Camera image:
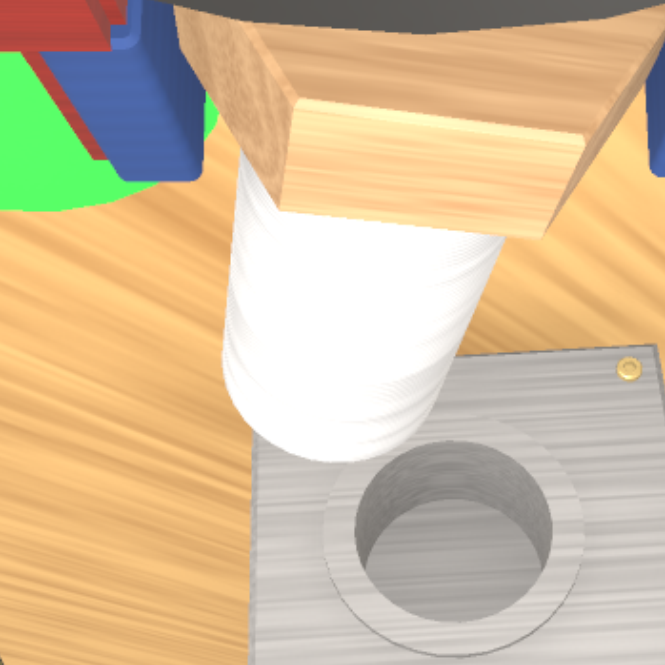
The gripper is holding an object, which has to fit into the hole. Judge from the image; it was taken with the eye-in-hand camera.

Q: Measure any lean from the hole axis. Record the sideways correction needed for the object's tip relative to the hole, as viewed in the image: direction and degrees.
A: Right, 12°
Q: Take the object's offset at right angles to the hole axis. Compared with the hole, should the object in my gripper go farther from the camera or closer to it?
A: It should go closer to the camera.
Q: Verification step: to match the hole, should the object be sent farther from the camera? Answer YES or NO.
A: NO
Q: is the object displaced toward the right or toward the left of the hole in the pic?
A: toward the left
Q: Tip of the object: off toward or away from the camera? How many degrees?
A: Away, 3°
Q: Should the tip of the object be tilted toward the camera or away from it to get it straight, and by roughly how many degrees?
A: Toward the camera, 3°
